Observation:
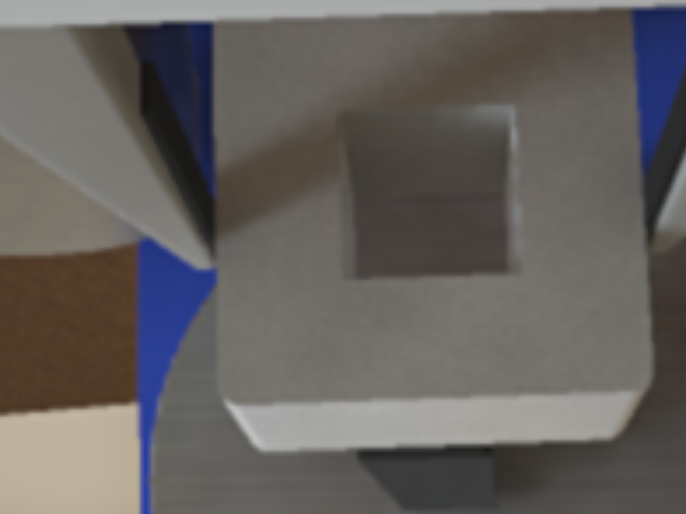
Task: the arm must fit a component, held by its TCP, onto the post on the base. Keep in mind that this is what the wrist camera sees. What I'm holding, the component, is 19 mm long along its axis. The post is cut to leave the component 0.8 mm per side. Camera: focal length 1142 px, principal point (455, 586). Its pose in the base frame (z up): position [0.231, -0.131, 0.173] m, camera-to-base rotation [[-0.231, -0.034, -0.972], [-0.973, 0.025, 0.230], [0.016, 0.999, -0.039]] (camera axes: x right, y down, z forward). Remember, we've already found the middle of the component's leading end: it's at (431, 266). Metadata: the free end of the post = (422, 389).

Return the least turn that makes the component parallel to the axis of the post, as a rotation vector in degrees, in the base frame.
[-1, -5, 3]

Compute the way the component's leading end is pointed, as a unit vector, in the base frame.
[-0.97, 0.24, 0.08]

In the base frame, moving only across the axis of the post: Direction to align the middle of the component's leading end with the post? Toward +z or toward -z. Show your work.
Move to the right ≈ -5.2 mm, along [-0.18, -0.95, -0.26]
Move further from the camera ≈ -12.8 mm, along [0.05, 0.25, -0.97]
z: -5.2 × -0.26 + -12.8 × -0.97 = 13.8 mm
So: +z

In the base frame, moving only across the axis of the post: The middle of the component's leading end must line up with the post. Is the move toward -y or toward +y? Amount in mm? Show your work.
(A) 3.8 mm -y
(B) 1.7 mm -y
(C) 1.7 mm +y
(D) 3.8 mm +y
Move to the right ≈ -5.2 mm, along [-0.18, -0.95, -0.26]
Move further from the camera ≈ -12.8 mm, along [0.05, 0.25, -0.97]
y: -5.2 × -0.95 + -12.8 × 0.25 = 1.7 mm
So: C

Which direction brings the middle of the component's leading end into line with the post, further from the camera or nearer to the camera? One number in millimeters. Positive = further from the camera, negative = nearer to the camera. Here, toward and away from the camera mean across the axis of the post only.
-12.8

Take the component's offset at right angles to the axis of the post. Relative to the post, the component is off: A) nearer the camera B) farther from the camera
B

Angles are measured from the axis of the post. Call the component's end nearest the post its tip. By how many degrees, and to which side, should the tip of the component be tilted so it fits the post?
4° to the right
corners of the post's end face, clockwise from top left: (367, 338), (475, 334), (477, 442), (369, 444)
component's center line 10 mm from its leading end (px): (430, 230)
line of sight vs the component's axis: 22 degrees

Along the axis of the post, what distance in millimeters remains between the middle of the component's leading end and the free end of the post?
Unclear when looking along the axis: probably 0 to 14 mm. A side view would settle it.
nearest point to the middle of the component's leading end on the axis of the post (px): (419, 381)
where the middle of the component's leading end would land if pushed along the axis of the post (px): (434, 279)
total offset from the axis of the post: 13.8 mm
